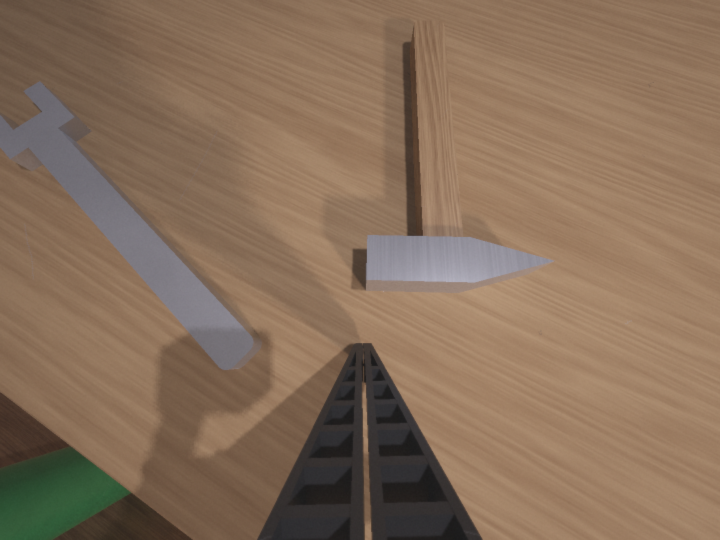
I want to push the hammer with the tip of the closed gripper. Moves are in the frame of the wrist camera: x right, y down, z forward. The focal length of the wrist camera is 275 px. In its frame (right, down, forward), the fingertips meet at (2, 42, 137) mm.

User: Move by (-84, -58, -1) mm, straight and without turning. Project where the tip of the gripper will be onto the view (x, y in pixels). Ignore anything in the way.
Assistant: (193, 236)

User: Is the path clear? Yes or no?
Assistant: Yes
